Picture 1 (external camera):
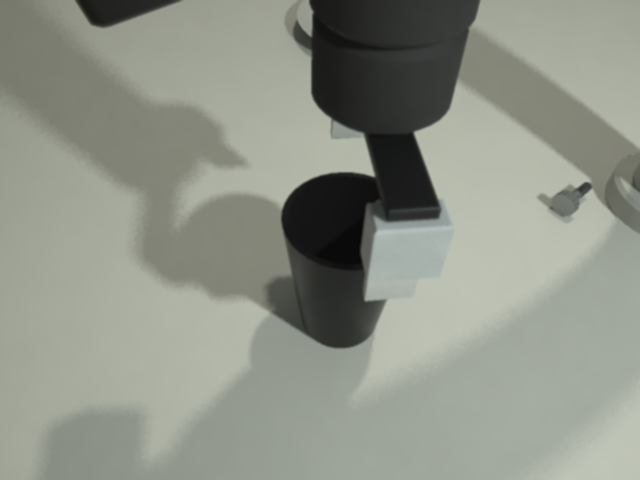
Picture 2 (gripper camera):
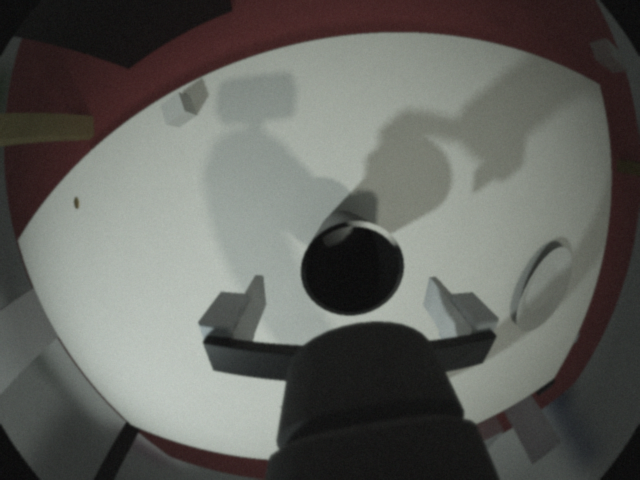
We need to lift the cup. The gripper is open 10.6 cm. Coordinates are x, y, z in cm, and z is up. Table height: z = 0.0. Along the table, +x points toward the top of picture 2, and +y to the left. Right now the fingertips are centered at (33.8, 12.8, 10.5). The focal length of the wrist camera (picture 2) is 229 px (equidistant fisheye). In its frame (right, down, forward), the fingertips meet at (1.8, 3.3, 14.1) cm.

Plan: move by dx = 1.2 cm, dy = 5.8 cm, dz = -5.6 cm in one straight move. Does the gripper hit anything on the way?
Yes.

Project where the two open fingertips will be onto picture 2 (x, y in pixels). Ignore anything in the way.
(217, 243) and (336, 246)

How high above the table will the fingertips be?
4.9 cm
